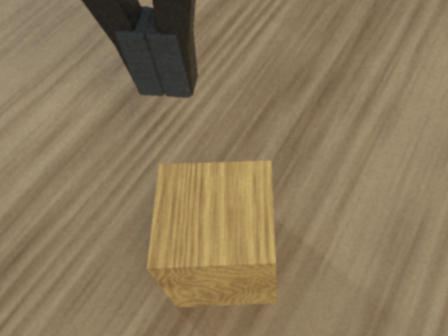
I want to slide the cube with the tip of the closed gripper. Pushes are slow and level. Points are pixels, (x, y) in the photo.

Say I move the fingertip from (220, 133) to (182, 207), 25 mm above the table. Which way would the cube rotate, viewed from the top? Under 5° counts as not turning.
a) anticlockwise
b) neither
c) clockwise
a

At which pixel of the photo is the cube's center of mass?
(221, 237)

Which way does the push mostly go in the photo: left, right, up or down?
down
